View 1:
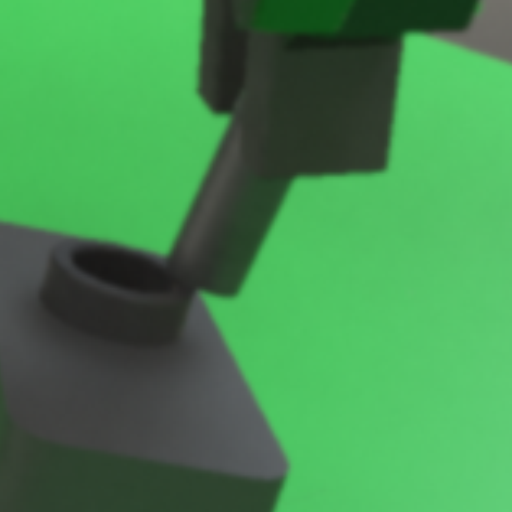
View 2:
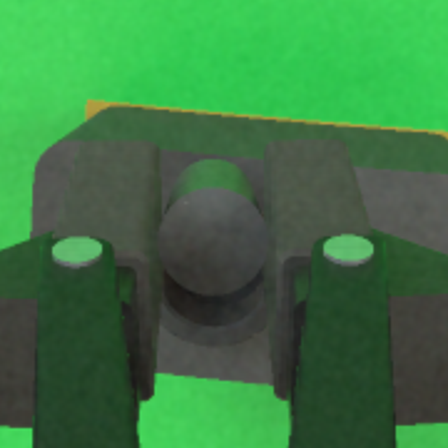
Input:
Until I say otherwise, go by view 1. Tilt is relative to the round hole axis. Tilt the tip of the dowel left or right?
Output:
Right
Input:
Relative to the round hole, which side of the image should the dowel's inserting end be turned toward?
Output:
Right
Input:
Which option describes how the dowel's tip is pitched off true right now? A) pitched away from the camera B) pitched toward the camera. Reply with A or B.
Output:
A
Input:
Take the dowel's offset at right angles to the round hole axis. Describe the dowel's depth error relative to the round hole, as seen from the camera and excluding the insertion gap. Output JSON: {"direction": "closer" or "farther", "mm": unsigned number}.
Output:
{"direction": "farther", "mm": 4.5}
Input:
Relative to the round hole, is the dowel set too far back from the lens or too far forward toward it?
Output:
Too far back from the lens, 4.5 mm.
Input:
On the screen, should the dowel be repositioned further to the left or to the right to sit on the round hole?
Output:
It should be repositioned further to the left.
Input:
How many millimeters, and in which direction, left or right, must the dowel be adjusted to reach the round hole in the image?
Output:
11.4 mm, left
